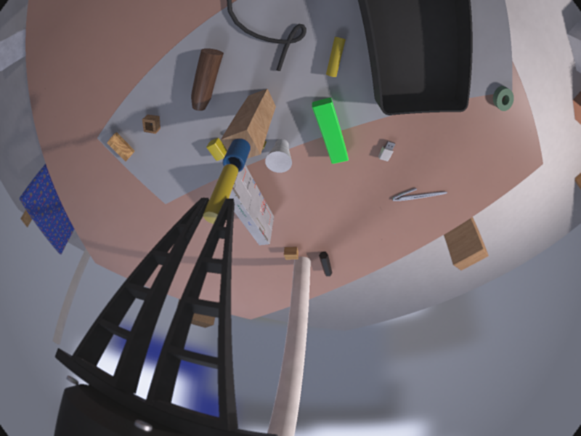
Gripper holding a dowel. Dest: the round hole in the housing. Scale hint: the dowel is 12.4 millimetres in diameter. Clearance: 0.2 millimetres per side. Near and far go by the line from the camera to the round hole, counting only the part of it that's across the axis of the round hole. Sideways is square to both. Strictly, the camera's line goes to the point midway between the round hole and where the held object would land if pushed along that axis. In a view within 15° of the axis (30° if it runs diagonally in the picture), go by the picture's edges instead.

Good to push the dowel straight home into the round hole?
Yes. It's lined up and straight, so push it straight in.
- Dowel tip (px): (230, 170)
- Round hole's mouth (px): (233, 164)
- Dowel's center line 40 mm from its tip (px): (215, 209)
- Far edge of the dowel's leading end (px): (228, 175)
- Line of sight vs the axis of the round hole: 41.7 degrees
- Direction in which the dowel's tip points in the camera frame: [0.08, -0.78, 0.62]
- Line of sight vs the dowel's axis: 43.4 degrees
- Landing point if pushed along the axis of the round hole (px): (233, 164)
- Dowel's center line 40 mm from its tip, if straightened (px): (215, 209)
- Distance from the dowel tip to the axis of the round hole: 0.0 mm
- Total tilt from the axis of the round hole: 0.1 degrees
